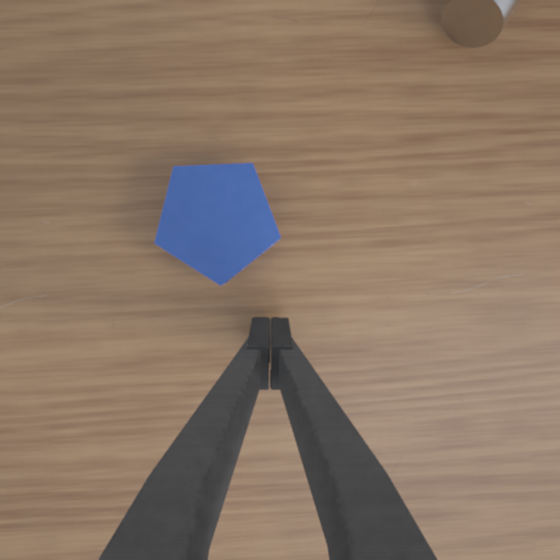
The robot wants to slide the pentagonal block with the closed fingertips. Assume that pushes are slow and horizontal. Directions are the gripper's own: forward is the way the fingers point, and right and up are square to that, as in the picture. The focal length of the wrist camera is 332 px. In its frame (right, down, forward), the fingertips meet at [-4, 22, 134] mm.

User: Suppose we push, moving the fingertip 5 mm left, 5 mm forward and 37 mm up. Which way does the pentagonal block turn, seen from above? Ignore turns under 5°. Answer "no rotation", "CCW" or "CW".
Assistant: CCW

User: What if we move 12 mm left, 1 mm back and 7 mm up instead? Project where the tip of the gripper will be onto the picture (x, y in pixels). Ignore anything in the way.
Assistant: [239, 320]

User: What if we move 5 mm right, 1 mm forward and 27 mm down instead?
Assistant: [282, 395]
